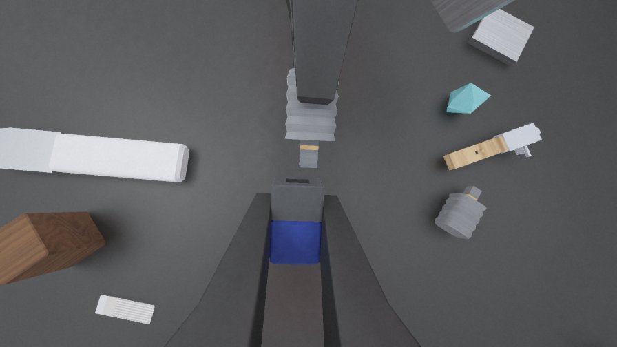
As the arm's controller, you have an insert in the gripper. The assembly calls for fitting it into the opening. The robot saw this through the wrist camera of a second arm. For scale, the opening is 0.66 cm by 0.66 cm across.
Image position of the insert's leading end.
(307, 166)
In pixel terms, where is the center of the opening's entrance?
(297, 180)
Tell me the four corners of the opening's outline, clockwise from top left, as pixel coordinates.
(287, 178), (307, 179), (309, 183), (286, 182)
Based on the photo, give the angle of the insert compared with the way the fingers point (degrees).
2 deg
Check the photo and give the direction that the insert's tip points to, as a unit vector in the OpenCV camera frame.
[-0.05, 0.99, 0.16]
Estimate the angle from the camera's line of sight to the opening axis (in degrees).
79 deg
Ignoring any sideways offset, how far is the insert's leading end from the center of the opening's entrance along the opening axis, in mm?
3 mm
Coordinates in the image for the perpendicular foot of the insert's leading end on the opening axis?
(298, 170)
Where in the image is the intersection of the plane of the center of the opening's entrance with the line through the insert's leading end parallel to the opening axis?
(307, 175)
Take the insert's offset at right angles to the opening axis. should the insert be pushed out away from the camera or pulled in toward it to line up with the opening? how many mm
pulled in toward the camera, 9 mm
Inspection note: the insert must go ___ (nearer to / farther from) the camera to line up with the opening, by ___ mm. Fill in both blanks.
Nearer to, 9 mm
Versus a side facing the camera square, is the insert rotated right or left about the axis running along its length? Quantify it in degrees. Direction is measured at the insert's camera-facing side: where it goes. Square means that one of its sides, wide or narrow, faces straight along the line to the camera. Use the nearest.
Unclear from this view: probably between 3 deg left and 25 deg right. I'd look again from closer, or from another side.
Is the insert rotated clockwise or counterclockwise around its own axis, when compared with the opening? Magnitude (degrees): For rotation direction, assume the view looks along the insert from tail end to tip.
Unclear from this view: somewhere between 9 deg clockwise and 19 deg counterclockwise. A closer look or another angle would help.
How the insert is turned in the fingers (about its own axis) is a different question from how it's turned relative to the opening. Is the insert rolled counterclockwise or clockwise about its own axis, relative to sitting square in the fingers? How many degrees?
Can't tell exactly from this view: probably between 23 deg clockwise and 5 deg counterclockwise. I'd look again from closer, or from another side.
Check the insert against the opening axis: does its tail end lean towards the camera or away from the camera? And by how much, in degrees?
0 deg
